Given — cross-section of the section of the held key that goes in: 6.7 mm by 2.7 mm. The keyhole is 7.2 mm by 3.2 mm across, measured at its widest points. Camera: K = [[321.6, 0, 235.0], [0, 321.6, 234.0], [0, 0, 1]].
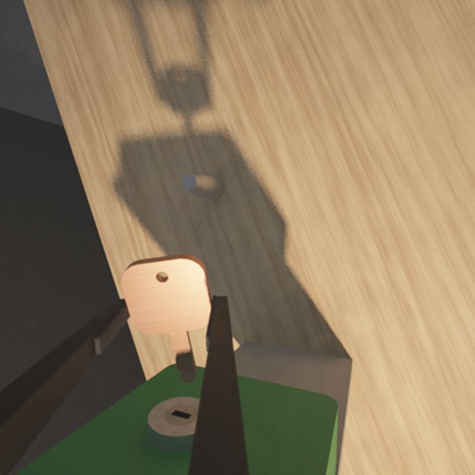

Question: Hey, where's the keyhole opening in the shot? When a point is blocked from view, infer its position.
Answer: (181, 414)
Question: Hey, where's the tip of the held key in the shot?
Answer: (189, 379)
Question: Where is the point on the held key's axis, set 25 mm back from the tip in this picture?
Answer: (175, 324)
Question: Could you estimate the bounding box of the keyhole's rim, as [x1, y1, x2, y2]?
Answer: [170, 409, 192, 419]
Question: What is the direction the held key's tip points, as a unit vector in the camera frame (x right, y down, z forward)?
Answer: [0.13, 0.92, 0.38]
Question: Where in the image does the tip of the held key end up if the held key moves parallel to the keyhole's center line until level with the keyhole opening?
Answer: (188, 412)
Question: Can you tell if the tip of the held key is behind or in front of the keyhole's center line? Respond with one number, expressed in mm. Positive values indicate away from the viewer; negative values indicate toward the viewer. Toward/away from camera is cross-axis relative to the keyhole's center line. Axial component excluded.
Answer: 1.1
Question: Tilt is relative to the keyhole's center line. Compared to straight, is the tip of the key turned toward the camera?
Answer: No
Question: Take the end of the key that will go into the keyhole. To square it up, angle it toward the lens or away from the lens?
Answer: Toward the lens
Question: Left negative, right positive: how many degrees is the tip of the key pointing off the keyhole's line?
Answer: 11°
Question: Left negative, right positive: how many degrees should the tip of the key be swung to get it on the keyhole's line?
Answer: -11°
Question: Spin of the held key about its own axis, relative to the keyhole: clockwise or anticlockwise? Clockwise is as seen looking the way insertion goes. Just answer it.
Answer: anticlockwise
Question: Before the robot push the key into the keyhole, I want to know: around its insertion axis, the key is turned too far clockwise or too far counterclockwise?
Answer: Too far counterclockwise
